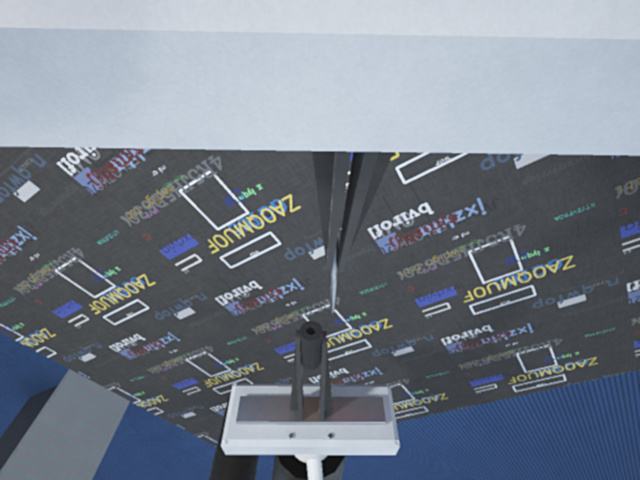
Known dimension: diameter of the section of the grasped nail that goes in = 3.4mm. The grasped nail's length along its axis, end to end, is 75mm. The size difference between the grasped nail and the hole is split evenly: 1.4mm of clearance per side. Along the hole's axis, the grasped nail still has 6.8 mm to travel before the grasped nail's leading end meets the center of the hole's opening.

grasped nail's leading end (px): (332, 313)
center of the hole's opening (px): (311, 330)
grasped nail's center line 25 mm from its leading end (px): (333, 288)
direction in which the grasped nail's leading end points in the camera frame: [-0.01, 0.75, 0.67]
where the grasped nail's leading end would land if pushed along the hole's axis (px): (331, 319)
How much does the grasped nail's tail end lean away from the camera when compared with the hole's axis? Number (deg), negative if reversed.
0
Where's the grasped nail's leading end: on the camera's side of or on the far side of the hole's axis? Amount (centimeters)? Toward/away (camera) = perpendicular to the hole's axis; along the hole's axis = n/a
0.9 cm to the far side
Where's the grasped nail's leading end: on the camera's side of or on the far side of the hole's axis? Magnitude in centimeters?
0.9 cm to the far side
